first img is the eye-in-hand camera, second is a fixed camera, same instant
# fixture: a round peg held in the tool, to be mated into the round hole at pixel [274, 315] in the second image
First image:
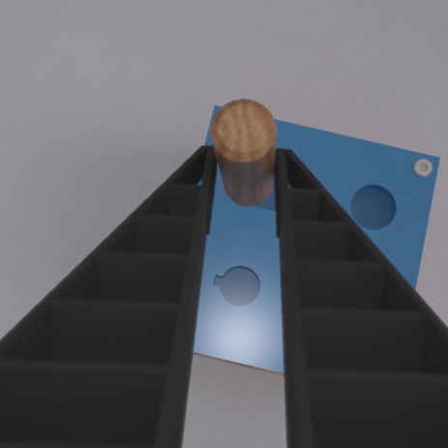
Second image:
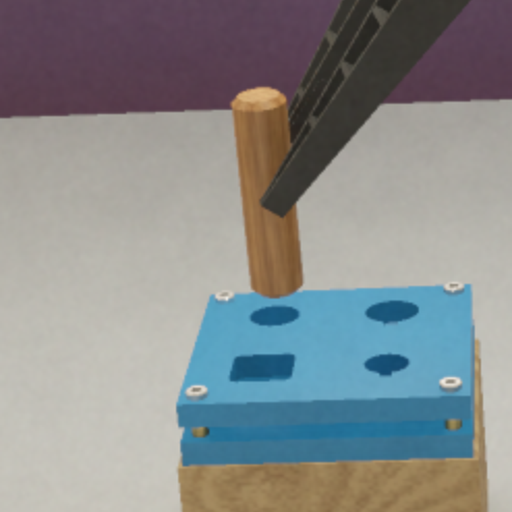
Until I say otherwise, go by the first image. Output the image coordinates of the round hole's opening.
[373, 206]

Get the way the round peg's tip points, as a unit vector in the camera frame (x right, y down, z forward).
[0.00, 0.22, 0.97]

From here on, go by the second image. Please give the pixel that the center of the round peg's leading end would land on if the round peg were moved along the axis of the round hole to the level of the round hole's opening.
[285, 373]

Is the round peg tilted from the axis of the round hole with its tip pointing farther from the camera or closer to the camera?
farther

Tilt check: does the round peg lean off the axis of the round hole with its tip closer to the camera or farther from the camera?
farther

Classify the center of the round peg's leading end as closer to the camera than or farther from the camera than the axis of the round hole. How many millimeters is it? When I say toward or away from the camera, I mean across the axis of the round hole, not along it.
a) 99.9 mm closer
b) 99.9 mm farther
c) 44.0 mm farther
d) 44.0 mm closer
d

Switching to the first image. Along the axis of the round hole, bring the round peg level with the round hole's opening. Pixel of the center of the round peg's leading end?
[247, 198]

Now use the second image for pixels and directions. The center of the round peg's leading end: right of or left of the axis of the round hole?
right

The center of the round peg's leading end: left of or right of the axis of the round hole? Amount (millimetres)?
1.6 mm right

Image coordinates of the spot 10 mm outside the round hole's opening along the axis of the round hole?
[272, 286]

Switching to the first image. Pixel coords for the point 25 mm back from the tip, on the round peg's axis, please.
[246, 163]

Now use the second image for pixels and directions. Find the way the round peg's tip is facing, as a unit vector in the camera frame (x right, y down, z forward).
[0.10, 0.94, 0.31]

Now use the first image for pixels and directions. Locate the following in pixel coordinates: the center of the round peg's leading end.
[248, 182]

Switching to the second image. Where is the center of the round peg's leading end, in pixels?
[277, 289]

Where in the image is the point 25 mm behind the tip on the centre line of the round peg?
[269, 210]

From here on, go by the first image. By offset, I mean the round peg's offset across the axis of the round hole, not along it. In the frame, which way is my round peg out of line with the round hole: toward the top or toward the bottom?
top

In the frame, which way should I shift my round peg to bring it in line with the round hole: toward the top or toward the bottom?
bottom

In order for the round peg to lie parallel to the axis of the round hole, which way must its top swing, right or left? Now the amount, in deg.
2 degrees right

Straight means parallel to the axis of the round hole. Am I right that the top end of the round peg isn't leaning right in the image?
Yes
